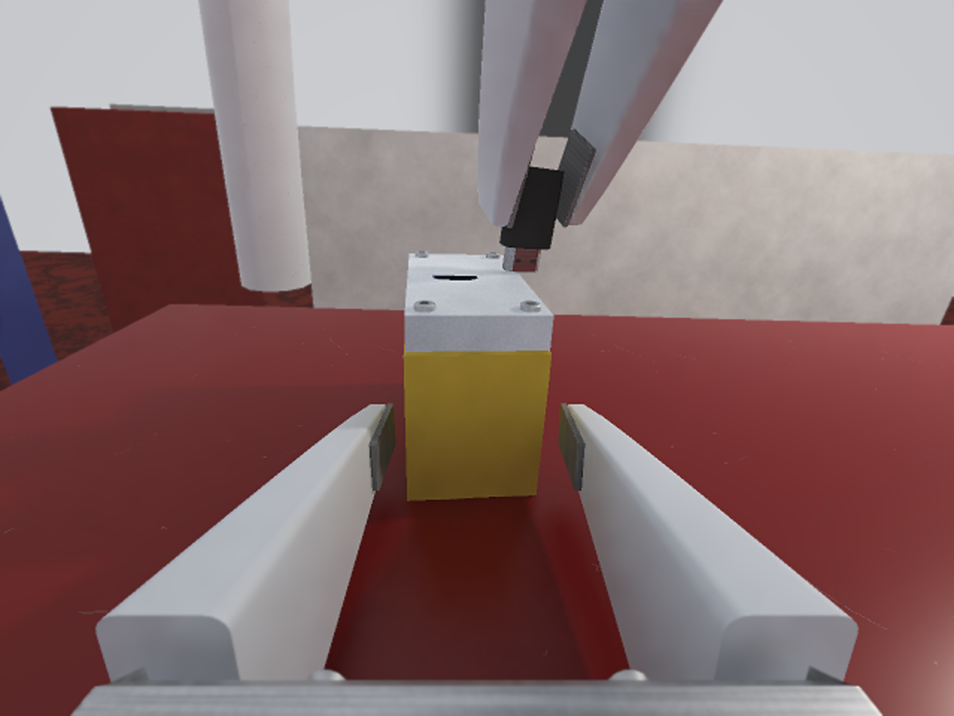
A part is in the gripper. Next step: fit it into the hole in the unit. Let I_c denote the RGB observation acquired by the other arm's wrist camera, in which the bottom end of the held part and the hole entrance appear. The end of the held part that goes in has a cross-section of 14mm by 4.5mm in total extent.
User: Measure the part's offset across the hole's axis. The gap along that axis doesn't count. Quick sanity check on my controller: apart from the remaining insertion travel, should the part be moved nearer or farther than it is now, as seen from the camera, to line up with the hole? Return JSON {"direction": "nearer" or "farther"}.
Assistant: {"direction": "nearer"}
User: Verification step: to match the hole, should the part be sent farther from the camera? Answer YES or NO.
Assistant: NO
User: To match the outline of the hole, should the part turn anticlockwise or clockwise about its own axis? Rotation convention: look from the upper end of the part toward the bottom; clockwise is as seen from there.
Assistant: Clockwise
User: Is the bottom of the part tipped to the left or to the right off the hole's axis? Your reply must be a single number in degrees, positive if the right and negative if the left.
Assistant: -5.0
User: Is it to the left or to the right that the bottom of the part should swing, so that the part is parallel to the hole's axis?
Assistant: Right
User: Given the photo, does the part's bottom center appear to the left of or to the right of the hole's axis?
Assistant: Right
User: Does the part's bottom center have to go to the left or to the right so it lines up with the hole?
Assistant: Left
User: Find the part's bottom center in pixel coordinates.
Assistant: (520, 270)
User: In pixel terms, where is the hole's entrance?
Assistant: (455, 277)
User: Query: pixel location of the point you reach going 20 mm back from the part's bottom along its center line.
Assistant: (529, 216)
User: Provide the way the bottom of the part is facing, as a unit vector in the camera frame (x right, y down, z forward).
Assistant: [-0.13, 0.91, 0.39]
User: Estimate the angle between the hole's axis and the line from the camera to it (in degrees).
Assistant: 76.3
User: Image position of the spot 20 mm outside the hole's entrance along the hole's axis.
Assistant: (456, 219)
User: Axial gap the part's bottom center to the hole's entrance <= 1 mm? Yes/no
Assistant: Yes
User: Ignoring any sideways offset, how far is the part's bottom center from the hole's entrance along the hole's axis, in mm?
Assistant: 0.7 mm
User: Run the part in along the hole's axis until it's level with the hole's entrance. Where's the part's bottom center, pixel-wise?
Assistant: (520, 272)
